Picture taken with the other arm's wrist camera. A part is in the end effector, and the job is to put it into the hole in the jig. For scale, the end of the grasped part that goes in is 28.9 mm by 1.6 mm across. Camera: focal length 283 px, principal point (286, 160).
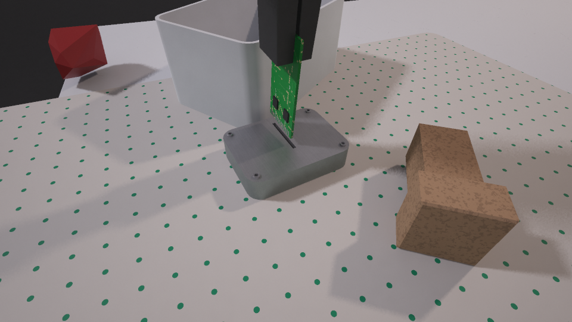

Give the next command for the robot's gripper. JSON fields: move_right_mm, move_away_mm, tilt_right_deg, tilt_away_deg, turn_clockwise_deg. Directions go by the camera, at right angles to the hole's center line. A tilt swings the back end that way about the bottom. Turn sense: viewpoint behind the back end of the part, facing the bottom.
{"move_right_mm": 1.8, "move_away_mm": -3.5, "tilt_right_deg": -3, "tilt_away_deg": 4, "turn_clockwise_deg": 0}
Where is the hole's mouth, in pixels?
(283, 134)
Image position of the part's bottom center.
(280, 124)
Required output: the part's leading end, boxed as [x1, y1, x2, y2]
[270, 111, 292, 139]
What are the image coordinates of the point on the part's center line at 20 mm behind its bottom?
(282, 99)
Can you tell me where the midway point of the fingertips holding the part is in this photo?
(285, 52)
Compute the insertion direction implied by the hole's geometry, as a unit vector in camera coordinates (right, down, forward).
[-0.01, 0.72, 0.69]
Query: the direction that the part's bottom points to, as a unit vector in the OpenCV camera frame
[-0.07, 0.67, 0.74]
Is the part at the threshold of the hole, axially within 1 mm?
no
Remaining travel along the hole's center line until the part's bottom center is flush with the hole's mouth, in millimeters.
5.8 mm
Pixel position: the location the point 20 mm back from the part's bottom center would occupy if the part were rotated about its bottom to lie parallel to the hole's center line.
(280, 97)
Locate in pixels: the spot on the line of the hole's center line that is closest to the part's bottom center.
(283, 127)
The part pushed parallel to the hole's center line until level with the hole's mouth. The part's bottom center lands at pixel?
(280, 131)
